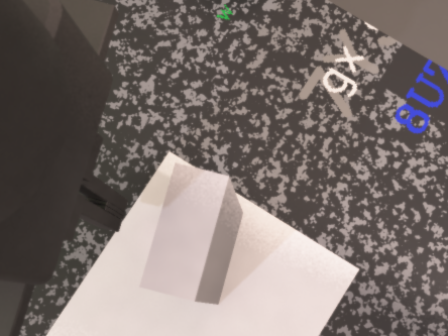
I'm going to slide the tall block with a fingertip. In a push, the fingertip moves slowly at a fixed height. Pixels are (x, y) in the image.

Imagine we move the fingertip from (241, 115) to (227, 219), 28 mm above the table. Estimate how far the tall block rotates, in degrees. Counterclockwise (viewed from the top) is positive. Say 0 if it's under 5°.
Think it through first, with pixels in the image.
In the image, it goes mostly down.
The center of mass is at (199, 243). Projected to the push's height, it's at (203, 246).
The push's line passes right of the center of mass.
Pushing down, right of the center of mass, turns it clockwise.
Answer: -7
